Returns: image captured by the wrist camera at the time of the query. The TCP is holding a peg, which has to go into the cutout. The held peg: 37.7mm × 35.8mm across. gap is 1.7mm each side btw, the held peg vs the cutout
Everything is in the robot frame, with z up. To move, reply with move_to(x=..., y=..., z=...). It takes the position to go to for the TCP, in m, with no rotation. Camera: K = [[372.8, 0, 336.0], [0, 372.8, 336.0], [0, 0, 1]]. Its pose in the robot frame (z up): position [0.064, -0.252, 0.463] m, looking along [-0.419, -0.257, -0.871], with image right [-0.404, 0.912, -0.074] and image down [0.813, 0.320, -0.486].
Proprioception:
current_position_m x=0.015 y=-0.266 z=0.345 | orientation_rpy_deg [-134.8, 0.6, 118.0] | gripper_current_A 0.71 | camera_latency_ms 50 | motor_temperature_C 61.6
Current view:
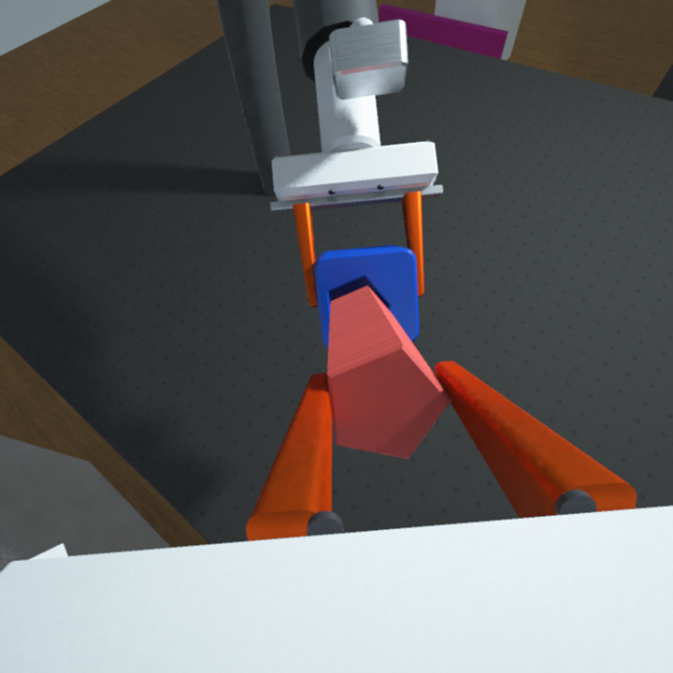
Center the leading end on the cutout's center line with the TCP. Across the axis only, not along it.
move_to(x=0.015, y=-0.266, z=0.345)
